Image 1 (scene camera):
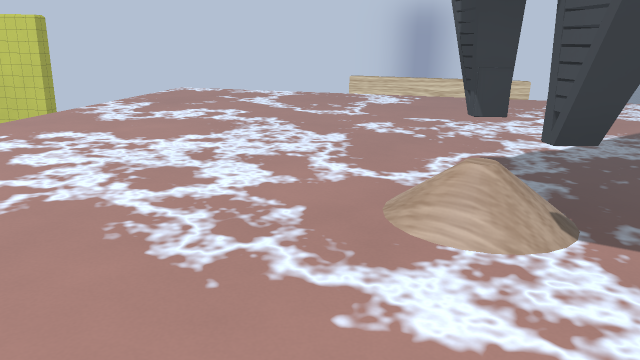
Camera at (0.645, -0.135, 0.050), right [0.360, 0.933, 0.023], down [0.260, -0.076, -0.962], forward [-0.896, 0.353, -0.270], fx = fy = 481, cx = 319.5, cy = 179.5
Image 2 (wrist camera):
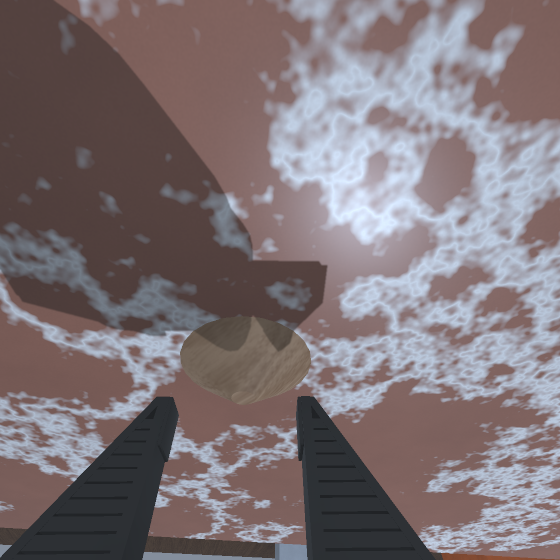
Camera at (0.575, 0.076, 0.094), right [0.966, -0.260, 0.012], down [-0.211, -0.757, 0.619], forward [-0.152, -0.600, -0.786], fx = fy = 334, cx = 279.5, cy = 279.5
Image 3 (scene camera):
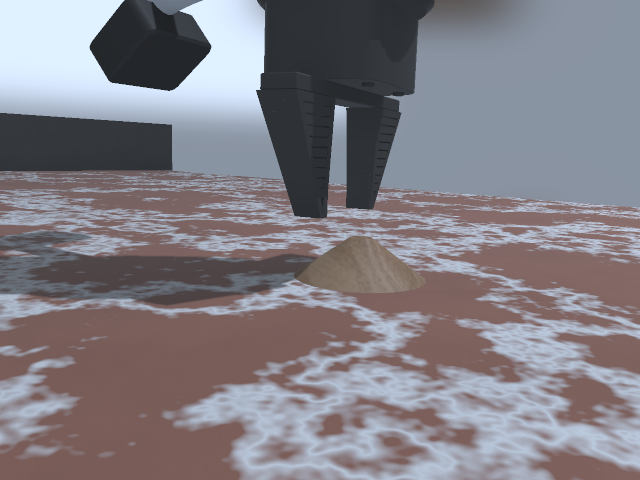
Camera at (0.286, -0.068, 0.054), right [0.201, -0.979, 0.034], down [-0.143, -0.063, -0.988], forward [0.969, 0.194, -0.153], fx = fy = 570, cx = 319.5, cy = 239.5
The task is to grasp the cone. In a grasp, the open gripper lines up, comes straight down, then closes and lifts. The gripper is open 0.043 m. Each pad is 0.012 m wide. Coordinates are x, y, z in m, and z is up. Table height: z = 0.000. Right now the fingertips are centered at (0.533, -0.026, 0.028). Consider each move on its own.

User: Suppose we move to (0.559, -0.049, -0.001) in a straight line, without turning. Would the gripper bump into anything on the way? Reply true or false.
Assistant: true

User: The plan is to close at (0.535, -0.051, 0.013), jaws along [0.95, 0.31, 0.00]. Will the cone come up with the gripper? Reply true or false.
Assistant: false

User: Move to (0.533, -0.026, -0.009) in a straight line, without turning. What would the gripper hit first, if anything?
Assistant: The cone
